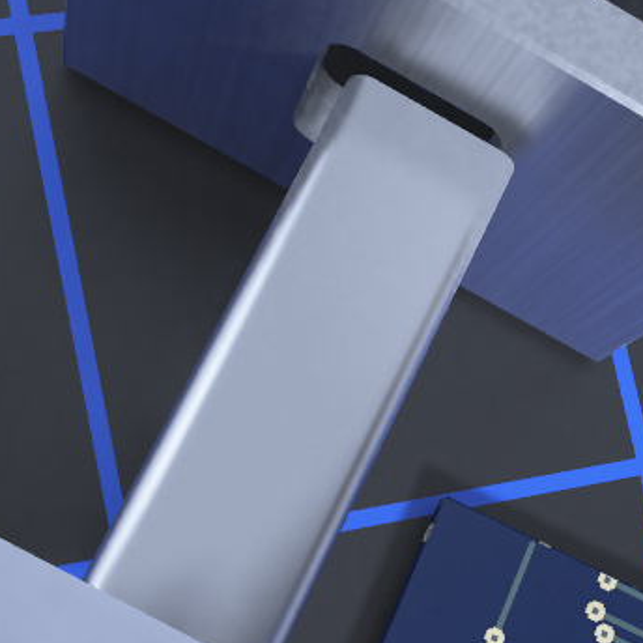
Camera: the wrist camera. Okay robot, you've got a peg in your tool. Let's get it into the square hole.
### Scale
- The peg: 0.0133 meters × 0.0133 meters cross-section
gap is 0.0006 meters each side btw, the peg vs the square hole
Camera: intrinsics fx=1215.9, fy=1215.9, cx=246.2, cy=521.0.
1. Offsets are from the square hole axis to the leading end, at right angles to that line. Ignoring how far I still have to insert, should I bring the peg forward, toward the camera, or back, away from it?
I should bring it back.
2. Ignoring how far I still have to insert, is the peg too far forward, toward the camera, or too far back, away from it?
It's too far forward.
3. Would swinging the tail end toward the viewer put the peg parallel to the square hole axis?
No
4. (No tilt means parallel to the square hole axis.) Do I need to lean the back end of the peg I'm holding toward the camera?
No.
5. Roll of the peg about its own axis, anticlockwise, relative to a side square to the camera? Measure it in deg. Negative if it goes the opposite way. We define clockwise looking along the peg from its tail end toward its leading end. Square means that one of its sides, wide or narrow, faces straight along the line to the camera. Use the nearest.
-4
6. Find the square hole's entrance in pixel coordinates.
(391, 132)
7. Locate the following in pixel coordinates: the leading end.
(408, 159)
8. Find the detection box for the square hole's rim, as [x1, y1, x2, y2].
[287, 33, 511, 216]
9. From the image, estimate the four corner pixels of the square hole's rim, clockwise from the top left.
(328, 33), (511, 138), (444, 216), (287, 127)
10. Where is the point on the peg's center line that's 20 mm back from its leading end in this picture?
(292, 387)
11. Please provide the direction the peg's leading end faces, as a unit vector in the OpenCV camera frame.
[0.44, -0.87, 0.23]
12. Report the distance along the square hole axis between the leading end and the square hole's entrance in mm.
2 mm
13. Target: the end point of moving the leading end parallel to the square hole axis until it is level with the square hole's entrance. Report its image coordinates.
(418, 139)
